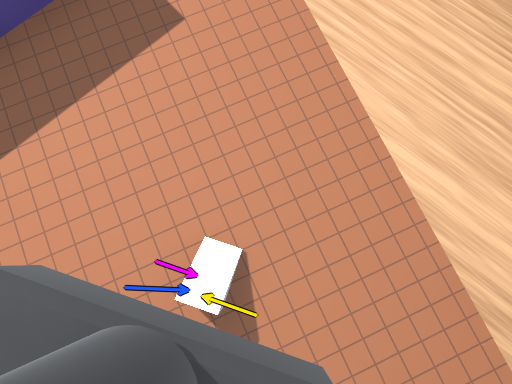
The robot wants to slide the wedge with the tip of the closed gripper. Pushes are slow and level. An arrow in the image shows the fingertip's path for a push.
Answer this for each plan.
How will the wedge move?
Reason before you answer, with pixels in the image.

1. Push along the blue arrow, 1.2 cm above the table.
Center of mass: [209, 280]
Path: [125, 287] to [187, 290]
Looking along the push, its line passes 0.6 cm right of the center of mass.
Pushing on the right turns it counterclockwise.
Answer: It slides, and turns counterclockwise by about 10° (seen from above).
